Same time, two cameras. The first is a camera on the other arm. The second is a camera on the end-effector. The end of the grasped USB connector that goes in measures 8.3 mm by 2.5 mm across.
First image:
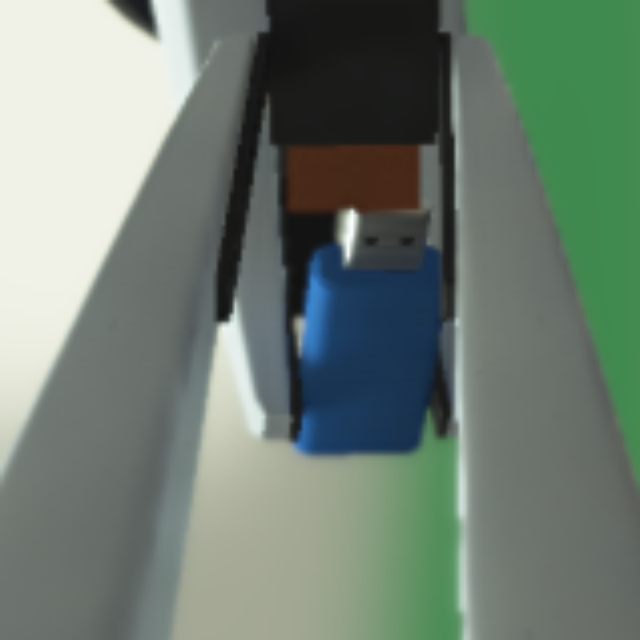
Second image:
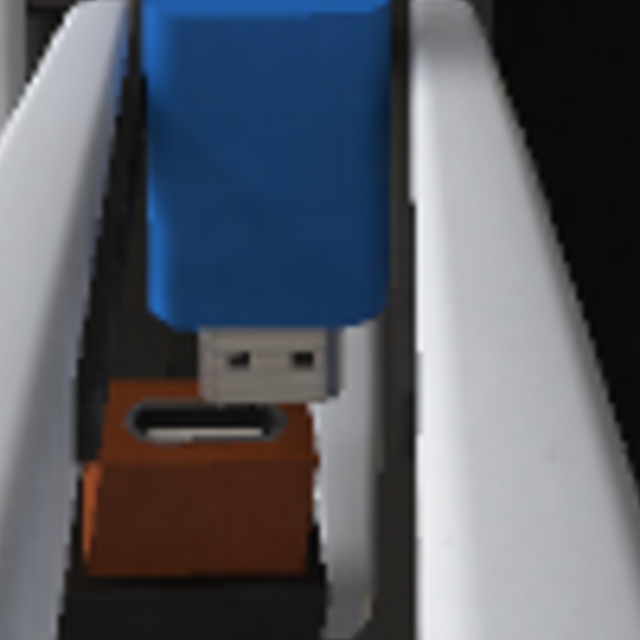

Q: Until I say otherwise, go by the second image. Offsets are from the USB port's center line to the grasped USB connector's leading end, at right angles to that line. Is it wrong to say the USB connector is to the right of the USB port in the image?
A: No
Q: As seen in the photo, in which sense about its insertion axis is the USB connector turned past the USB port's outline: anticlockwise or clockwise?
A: clockwise
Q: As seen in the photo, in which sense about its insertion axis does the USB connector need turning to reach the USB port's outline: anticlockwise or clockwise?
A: anticlockwise
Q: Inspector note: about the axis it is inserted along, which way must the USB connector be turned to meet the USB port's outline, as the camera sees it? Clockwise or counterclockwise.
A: counterclockwise
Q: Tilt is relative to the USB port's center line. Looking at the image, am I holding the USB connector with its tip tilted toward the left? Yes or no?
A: No
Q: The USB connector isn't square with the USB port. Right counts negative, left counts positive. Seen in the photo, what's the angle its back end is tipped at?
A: 7°
